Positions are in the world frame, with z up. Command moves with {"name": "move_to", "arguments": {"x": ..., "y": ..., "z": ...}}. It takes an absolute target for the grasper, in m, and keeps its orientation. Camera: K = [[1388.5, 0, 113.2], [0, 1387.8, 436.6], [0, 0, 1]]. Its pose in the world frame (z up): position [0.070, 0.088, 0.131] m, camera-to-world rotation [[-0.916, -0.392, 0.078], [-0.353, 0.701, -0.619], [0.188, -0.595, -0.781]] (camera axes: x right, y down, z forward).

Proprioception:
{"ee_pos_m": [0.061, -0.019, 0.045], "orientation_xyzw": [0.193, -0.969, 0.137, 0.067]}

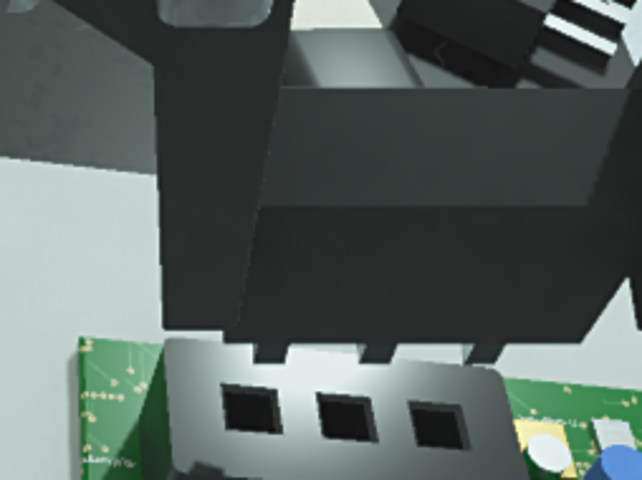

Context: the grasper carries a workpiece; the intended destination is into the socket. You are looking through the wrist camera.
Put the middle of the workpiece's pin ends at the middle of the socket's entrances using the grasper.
{"name": "move_to", "arguments": {"x": 0.060, "y": -0.019, "z": 0.033}}
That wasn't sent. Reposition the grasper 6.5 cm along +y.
{"name": "move_to", "arguments": {"x": 0.061, "y": 0.046, "z": 0.045}}
